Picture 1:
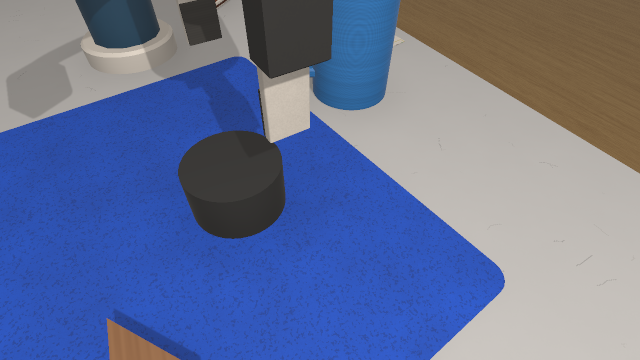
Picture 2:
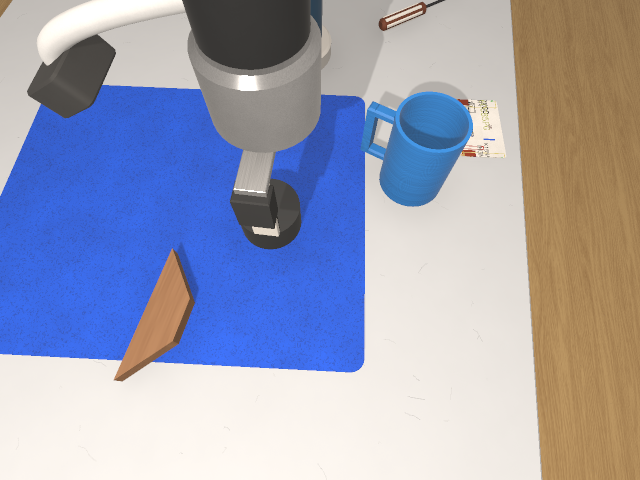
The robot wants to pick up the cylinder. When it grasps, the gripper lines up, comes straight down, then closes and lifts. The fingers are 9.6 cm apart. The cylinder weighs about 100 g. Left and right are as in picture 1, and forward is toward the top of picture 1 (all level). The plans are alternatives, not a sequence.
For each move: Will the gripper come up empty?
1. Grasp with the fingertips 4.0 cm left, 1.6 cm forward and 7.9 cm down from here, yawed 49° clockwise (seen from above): Yes
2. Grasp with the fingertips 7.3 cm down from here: No
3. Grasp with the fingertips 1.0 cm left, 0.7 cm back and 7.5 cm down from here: No
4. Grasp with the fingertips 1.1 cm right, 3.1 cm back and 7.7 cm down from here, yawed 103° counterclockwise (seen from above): Yes
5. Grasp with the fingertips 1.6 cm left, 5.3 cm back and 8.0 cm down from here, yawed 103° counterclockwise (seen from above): Yes
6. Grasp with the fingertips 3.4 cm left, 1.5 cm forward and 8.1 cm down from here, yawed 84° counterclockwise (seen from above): Yes
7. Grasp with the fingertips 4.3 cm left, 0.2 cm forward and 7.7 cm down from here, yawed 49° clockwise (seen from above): Yes
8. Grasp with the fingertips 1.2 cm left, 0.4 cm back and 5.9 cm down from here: No
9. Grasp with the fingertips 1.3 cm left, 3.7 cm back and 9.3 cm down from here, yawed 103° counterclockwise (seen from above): Yes
